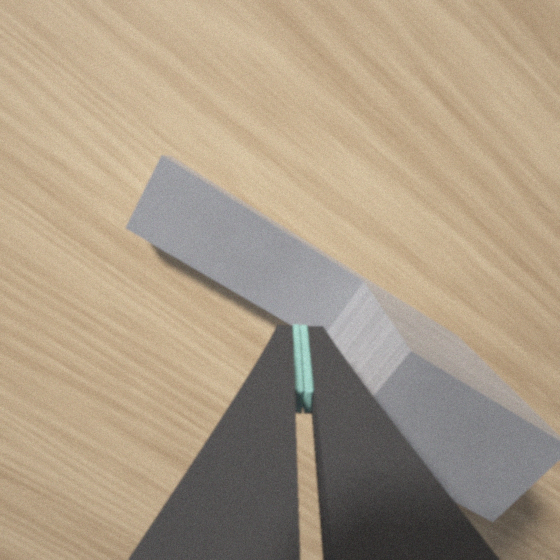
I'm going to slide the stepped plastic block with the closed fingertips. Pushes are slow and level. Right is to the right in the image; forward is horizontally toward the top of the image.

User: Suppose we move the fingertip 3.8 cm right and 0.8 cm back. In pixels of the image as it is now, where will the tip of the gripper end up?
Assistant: [431, 358]

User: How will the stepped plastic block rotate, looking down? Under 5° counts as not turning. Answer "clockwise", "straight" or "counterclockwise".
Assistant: clockwise

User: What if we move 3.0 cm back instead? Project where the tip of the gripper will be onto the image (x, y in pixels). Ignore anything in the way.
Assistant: [298, 423]

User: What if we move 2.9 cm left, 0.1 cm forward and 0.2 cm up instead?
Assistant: [195, 333]

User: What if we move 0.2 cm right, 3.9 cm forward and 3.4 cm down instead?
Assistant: [305, 187]
